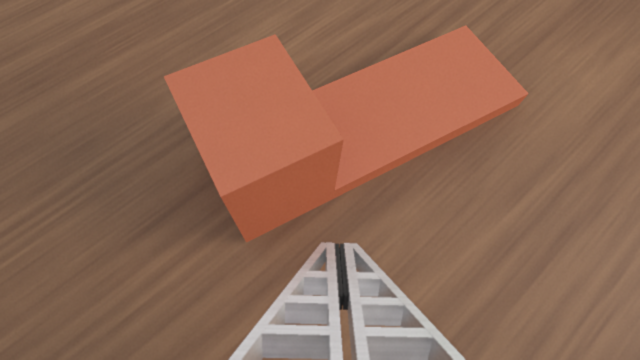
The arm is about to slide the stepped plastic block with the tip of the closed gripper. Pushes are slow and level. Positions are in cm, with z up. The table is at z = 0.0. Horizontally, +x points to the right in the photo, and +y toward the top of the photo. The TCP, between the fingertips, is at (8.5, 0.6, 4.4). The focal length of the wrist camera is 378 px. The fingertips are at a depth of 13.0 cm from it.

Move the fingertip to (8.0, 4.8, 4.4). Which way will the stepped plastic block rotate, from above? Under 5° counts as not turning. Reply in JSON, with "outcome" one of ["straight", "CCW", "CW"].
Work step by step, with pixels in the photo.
The push goes from (338, 250) to (322, 144).
In the photo, it goes mostly up.
The center of mass is at (314, 130). Projected to the push's height, it's at (315, 100).
The push's line passes through the center of mass.
Pushing up, through the center of mass, slides it with almost no turn.
Answer: {"outcome": "straight"}

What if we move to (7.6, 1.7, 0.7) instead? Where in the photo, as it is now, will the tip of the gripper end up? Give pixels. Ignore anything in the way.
(311, 245)

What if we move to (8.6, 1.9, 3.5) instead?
(339, 222)
